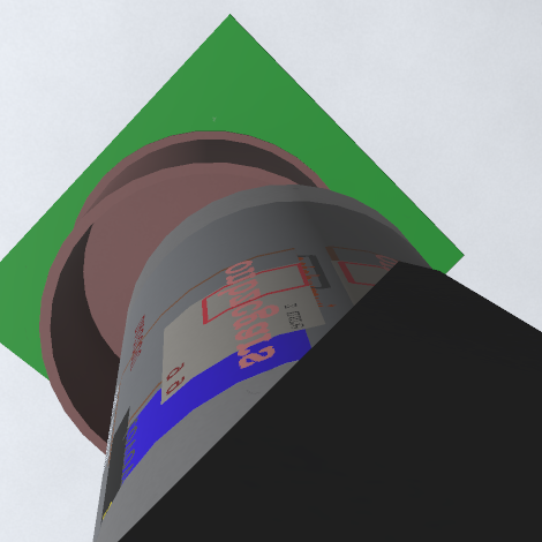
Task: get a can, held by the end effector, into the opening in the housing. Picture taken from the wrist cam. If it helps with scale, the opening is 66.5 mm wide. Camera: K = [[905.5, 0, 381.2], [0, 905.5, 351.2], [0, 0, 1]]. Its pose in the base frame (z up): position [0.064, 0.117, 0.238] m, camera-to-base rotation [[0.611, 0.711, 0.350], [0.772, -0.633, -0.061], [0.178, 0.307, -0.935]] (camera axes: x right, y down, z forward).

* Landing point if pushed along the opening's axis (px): (284, 329)
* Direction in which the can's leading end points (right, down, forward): [-0.20, -0.38, 0.90]
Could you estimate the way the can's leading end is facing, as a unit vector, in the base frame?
[-0.08, 0.03, -1.00]
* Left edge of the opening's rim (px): (54, 359)
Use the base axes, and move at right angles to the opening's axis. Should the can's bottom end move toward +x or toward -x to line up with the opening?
-x
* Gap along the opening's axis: 4.3 mm
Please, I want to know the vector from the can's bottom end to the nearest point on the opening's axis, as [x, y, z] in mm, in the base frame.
[-8.0, -11.0, 0.0]
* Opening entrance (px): (218, 335)
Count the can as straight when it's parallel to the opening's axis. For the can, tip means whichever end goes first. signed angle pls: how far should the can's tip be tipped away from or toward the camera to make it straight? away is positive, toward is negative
+5°
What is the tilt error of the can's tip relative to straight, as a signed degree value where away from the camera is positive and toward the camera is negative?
-5°
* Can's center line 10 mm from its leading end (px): (291, 354)
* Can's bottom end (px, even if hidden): (286, 335)
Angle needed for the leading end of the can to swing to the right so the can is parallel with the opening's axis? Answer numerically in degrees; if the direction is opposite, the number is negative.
1
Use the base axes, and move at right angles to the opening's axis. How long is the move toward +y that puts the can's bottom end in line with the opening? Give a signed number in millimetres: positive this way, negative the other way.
-11.0
